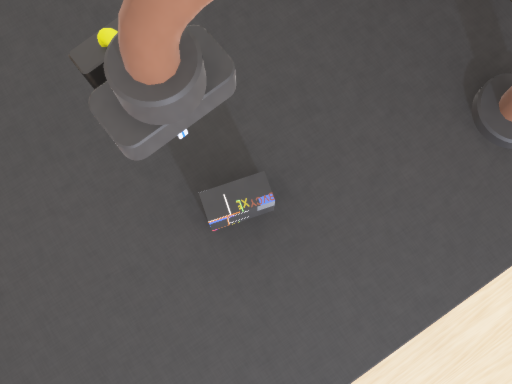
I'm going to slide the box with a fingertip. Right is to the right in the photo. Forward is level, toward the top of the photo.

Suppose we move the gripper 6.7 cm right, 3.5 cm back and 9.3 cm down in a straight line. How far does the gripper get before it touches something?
About 8.9 cm
